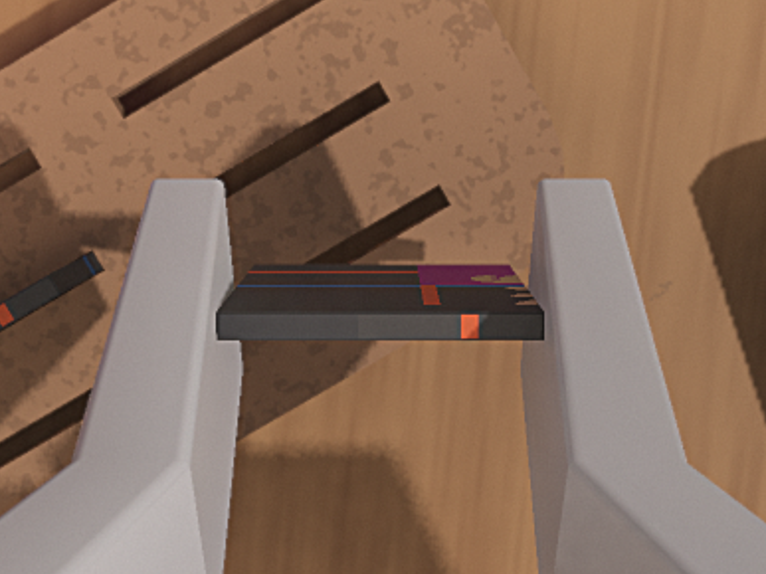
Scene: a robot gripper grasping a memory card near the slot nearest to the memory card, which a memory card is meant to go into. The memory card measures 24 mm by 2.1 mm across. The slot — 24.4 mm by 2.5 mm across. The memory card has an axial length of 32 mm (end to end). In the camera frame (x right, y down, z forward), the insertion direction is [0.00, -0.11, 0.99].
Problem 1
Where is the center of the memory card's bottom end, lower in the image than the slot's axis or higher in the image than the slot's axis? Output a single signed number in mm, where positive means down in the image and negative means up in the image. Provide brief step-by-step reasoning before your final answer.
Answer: Leading end at x=381, y=274, slot at x=342, y=254
Gap along the axis ≈ 12.0 mm
Pushed straight in, it lands at x=382, y=261
Its miss has a component of 6.7 px down in the image
Scale that way ≈ 9.68 px/mm
Offset = 6.7 / 9.68 = 0.7 mm
Answer: 0.7
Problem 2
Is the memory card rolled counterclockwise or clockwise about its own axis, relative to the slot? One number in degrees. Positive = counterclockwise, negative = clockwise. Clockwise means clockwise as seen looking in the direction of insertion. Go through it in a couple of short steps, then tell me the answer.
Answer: Across its leading end, its midline runs from x=255, y=274 to x=508, y=274
Matched to the slot, that would run from x=273, y=338 to x=491, y=210
So it's rolled about 30° clockwise
Answer: -30
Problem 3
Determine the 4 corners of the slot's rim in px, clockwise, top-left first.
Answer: x=234, y=303, x=439, y=184, x=451, y=204, x=247, y=324
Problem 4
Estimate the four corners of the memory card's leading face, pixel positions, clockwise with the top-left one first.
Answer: x=255, y=263, x=508, y=263, x=508, y=285, x=255, y=285
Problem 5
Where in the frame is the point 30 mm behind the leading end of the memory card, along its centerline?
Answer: x=380, y=322
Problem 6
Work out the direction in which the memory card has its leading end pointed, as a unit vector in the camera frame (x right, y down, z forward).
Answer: [0.00, -0.11, 0.99]
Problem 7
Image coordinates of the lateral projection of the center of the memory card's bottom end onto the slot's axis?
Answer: x=338, y=267
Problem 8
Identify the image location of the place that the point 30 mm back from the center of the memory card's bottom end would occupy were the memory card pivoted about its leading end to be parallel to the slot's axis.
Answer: x=380, y=322
